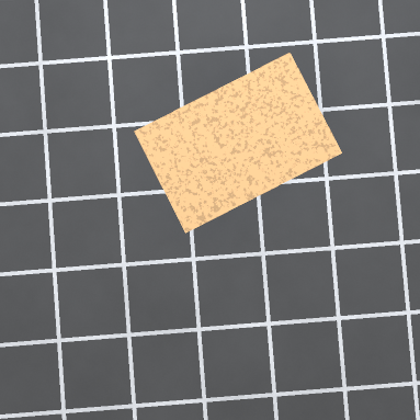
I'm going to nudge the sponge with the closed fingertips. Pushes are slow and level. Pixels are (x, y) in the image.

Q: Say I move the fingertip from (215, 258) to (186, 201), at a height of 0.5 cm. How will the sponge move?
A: It slides, and turns clockwise by about 20° (seen from above).
